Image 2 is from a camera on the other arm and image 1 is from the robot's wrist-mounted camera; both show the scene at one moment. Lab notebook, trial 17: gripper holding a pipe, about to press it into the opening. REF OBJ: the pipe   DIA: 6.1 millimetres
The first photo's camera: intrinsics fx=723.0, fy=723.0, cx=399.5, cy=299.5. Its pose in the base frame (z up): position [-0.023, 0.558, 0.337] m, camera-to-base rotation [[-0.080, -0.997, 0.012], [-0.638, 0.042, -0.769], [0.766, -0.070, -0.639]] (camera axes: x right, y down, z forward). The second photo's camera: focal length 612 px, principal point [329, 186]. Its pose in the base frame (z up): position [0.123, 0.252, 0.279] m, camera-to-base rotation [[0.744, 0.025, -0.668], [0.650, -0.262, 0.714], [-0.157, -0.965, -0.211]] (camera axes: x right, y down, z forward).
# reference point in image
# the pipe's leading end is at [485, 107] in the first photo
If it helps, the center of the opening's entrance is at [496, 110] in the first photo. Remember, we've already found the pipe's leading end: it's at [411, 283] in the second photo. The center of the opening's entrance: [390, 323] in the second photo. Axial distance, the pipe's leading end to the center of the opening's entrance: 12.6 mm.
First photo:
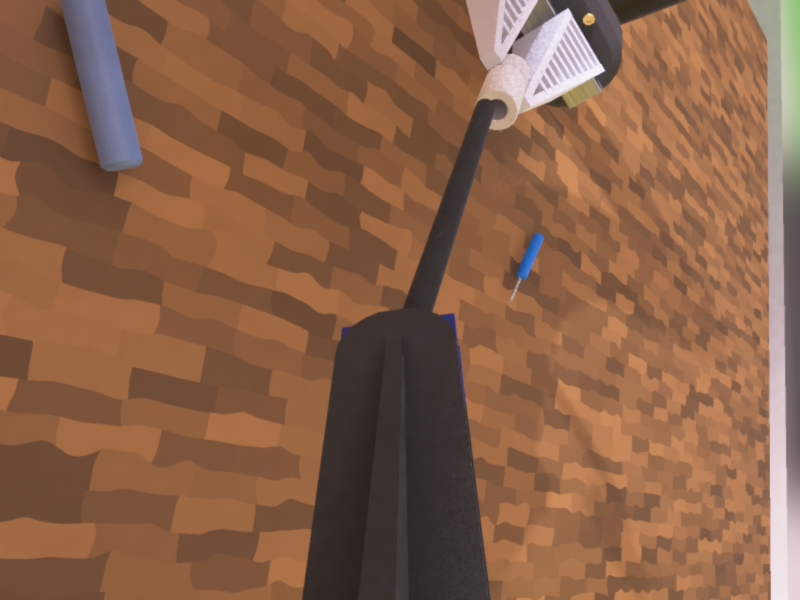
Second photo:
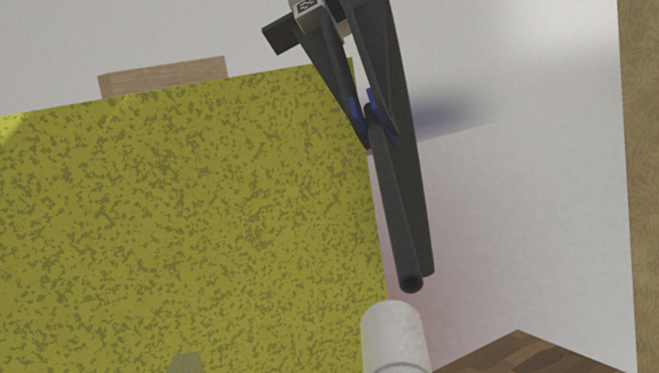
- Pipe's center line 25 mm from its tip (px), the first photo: [472, 146]
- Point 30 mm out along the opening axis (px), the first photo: [480, 154]
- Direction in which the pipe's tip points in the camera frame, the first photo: [0.23, -0.63, 0.74]
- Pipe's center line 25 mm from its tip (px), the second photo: [399, 232]
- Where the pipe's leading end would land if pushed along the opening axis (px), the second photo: [417, 315]
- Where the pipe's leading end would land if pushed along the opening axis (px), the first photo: [491, 91]
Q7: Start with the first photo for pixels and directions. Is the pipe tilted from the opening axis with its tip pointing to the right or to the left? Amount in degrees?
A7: Left, 1°
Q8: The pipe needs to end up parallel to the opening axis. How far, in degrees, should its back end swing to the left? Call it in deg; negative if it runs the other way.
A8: 1
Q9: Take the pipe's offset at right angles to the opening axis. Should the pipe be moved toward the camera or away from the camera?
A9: away from the camera
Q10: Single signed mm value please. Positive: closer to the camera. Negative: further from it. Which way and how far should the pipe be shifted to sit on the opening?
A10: -6
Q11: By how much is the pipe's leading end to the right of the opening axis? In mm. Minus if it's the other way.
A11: -3
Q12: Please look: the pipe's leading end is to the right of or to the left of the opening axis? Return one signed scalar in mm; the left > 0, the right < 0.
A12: 3
